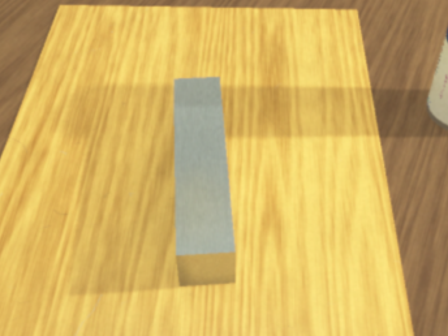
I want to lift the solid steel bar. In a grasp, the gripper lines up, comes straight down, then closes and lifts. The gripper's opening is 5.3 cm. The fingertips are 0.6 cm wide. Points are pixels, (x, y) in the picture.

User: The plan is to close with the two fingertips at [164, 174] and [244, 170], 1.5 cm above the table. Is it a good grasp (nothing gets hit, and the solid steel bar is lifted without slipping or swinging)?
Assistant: Yes.
